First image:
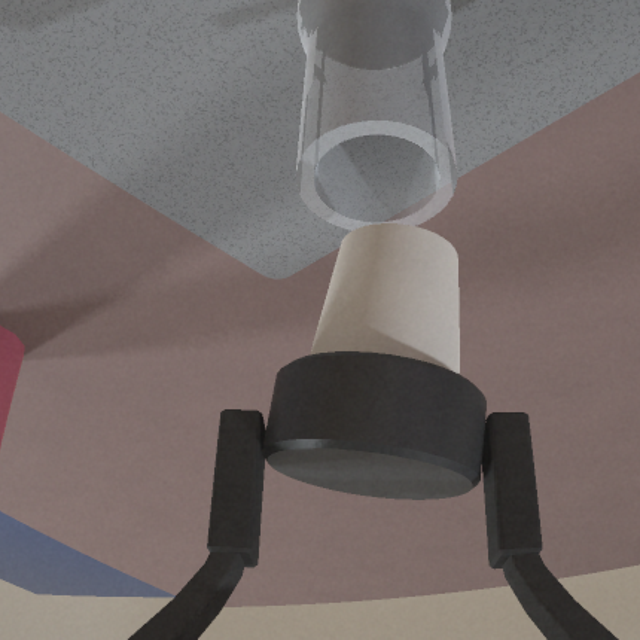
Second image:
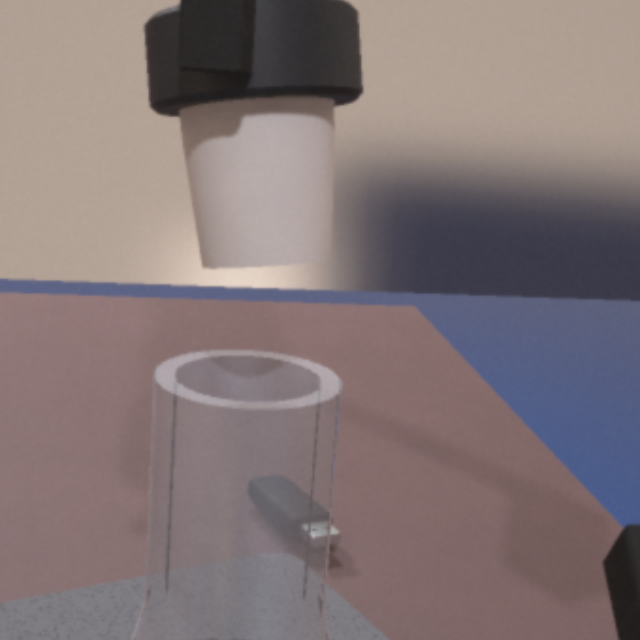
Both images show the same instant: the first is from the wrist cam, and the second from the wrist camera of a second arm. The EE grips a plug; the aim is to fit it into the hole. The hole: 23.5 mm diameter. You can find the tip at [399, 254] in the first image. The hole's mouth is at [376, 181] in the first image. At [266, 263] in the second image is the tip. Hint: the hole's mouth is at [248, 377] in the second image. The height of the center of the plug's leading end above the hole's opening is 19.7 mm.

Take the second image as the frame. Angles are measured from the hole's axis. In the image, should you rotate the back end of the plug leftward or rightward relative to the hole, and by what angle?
Rightward, 7°
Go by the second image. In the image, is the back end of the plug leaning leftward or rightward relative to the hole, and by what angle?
Leftward, 7°
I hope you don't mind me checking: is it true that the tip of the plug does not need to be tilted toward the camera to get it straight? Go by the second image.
Yes
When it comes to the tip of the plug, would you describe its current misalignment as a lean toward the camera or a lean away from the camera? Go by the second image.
Toward
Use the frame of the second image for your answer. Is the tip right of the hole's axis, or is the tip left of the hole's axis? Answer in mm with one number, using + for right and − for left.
2
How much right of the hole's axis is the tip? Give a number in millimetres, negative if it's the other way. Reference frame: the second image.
2
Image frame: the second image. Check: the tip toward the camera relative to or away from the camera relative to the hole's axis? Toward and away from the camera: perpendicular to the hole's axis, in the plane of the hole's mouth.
toward
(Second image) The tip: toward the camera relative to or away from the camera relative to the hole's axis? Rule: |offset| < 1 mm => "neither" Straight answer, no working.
toward
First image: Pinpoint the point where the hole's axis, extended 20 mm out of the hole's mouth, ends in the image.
[377, 266]
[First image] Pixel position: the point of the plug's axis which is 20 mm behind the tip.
[384, 366]
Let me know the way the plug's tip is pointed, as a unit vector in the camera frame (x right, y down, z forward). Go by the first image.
[0.14, -0.86, 0.50]
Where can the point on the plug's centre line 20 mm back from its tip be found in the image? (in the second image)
[258, 132]
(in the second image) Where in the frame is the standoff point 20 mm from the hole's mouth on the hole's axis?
[255, 255]
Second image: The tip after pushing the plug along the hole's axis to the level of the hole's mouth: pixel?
[259, 386]
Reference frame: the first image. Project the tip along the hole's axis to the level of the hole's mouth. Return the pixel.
[396, 170]
